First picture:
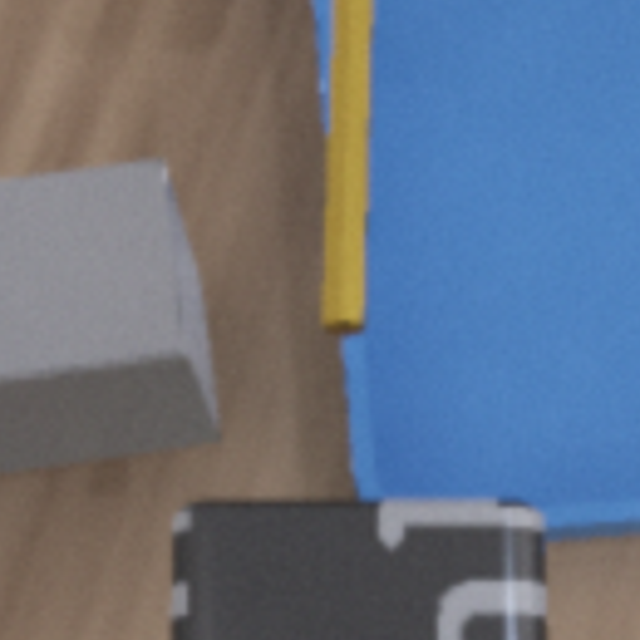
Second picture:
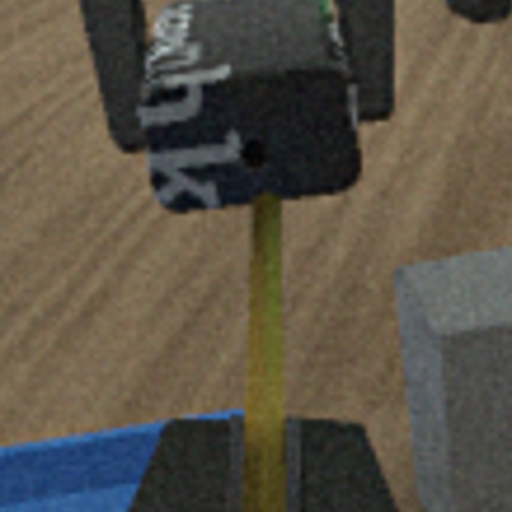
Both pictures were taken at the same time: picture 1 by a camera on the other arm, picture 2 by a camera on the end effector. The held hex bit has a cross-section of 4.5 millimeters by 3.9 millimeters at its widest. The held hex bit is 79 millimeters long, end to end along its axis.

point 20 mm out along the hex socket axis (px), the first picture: (357, 328)
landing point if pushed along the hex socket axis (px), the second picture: (263, 156)
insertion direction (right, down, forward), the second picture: [-0.01, -0.39, 0.92]
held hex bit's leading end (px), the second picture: (266, 205)

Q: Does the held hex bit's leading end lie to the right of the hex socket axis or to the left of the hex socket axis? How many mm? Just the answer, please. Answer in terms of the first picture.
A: 1.3 mm left

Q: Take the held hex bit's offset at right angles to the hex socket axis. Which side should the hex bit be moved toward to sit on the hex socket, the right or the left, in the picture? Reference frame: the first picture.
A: right
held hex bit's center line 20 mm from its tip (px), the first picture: (349, 140)
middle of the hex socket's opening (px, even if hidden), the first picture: (357, 530)
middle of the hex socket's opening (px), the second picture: (254, 156)
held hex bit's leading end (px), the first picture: (343, 330)
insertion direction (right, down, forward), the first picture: [0.00, 0.97, -0.23]

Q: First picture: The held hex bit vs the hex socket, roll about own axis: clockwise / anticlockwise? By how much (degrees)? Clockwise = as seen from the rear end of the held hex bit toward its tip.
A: Unclear from this view: somewhere between 38° clockwise and 2° anticlockwise. I'd look again from closer, or from another side.
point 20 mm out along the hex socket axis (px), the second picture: (257, 205)

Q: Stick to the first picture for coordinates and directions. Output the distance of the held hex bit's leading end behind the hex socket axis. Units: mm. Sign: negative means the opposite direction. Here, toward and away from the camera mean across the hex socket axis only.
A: 0.3
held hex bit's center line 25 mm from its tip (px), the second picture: (265, 282)

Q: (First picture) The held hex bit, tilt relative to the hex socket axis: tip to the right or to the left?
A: left

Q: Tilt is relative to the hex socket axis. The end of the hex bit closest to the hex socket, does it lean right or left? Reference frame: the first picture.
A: It leans left.
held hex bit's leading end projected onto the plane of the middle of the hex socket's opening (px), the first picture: (343, 531)

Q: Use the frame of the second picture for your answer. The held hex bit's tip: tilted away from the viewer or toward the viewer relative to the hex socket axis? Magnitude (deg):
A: 0°

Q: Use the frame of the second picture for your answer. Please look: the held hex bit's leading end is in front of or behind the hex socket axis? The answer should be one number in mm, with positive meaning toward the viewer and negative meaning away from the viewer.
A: -0.2
